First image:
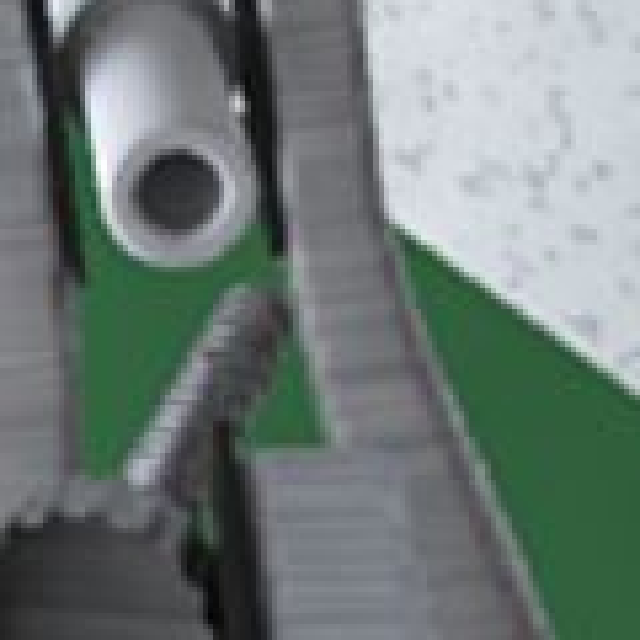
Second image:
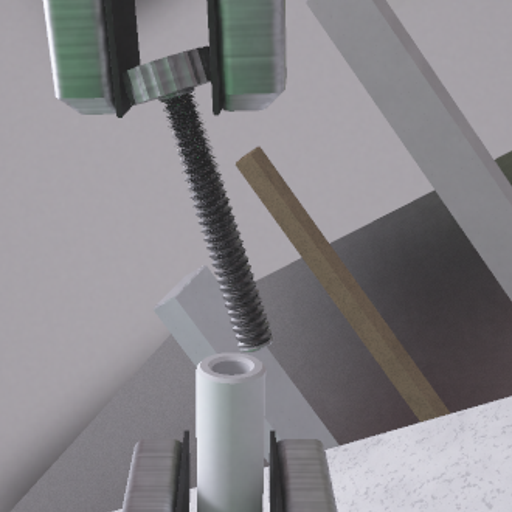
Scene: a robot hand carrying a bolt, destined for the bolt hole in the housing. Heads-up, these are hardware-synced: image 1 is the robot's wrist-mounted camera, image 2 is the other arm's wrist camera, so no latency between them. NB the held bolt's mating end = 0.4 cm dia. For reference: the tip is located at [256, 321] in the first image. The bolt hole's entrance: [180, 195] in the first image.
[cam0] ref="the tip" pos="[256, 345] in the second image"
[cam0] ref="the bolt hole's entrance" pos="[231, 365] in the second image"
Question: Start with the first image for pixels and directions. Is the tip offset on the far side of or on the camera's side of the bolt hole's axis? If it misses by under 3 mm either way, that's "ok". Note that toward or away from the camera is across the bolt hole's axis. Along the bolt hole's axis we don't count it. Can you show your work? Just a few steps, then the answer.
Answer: The first image: tip at [256, 321], bolt hole at [180, 195]
The second image: tip at [256, 345], bolt hole at [231, 365]
Let g be the gap along the axis, d the offset away from the first image's camera, and s the offset to the right in the first image
s ≈ 2.0 mm
In the first image it looks 6.7 mm out along the axis: 0.35 g + 0.93 d - 0.02 s = 6.7
In the second image it looks 2.1 mm out along the axis: 0.91 g - 0.4 d + 0.05 s = 2.1
Solving: g = 4.6 mm, d = 5.5 mm
Answer: Far side
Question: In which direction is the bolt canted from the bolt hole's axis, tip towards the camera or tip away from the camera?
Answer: Away
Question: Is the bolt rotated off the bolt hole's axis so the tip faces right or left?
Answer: Right
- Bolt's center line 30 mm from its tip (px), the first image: [98, 616]
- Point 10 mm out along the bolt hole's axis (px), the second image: [232, 281]
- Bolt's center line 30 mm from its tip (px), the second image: [169, 73]
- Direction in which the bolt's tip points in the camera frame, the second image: [0.30, 0.94, 0.14]
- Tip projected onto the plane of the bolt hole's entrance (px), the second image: [256, 385]
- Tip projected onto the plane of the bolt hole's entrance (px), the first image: [246, 284]
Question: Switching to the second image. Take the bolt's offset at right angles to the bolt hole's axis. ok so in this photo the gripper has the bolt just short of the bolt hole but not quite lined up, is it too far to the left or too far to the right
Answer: too far to the right
